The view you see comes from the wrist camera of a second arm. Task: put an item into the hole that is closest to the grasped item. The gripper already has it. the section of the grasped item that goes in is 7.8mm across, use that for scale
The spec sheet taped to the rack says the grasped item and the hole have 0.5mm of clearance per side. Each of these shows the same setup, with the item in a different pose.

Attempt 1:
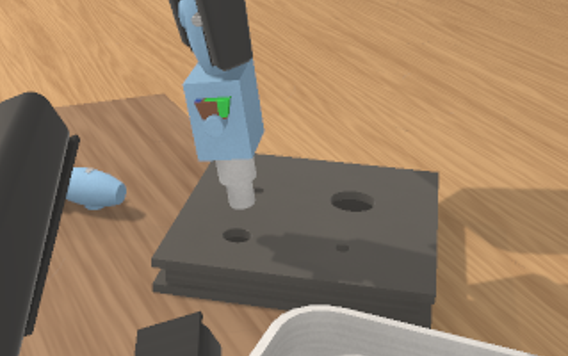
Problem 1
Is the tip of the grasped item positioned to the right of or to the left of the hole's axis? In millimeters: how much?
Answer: 1.4 mm right
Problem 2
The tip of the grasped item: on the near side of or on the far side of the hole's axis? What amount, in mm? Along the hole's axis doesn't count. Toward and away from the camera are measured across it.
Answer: 0.6 mm to the near side
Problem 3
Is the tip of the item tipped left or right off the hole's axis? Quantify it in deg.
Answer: 10.2 deg right
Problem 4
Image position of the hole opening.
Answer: (237, 235)
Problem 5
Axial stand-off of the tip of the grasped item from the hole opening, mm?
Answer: 11.4 mm

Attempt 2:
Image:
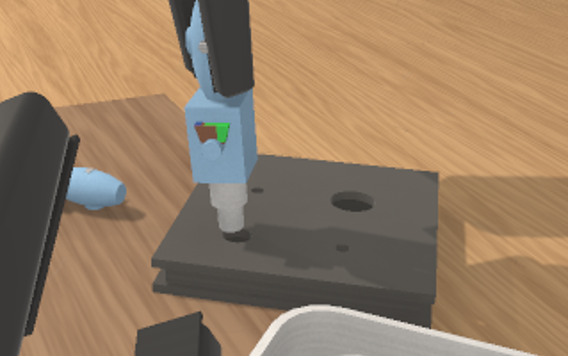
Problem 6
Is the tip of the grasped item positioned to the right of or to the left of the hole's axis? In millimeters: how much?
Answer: 1.7 mm left
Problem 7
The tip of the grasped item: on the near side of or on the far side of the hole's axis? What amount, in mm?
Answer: 2.3 mm to the far side
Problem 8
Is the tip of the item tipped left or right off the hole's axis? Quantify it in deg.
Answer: 5.7 deg right
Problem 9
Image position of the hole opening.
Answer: (237, 235)
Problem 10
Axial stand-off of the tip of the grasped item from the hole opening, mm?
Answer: 1.8 mm

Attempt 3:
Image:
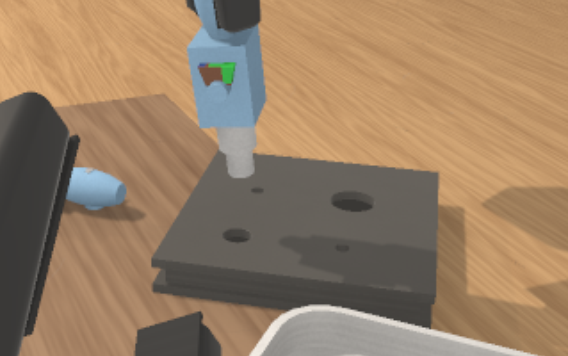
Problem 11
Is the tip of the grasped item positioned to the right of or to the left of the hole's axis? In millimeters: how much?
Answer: 0.9 mm right
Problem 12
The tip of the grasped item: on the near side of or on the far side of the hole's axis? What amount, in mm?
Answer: 1.1 mm to the far side
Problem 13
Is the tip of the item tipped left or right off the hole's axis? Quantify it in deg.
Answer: 7.8 deg right
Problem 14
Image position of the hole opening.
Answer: (237, 235)
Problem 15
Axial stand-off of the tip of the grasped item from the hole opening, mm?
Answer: 20.8 mm

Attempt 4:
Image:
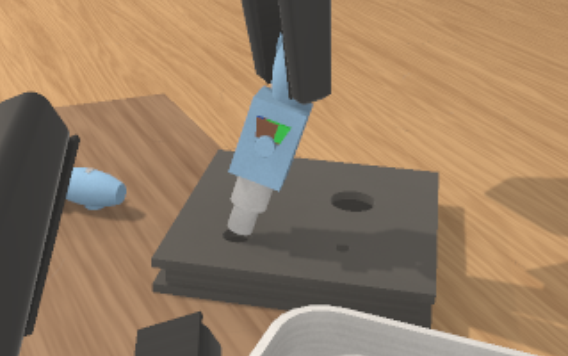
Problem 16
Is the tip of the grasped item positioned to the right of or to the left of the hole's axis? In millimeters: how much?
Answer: 0.6 mm right
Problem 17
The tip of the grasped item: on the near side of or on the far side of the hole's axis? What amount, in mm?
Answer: 1.3 mm to the near side
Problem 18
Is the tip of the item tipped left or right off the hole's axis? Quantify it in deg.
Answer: 16.9 deg left
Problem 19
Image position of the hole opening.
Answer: (237, 235)
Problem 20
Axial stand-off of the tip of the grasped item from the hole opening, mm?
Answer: 2.7 mm
